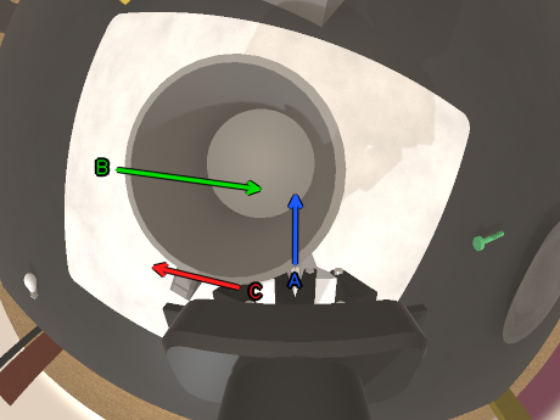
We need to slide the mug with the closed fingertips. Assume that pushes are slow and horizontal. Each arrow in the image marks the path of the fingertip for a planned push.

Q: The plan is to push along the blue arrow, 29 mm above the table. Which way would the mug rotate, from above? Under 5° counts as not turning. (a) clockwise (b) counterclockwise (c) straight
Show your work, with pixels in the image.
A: The push goes from (295, 263) to (295, 196).
In the image, it goes mostly up.
The center of mass is at (244, 175).
The push's line passes right of the center of mass.
Pushing up, right of the center of mass, turns it counterclockwise.
Answer: b
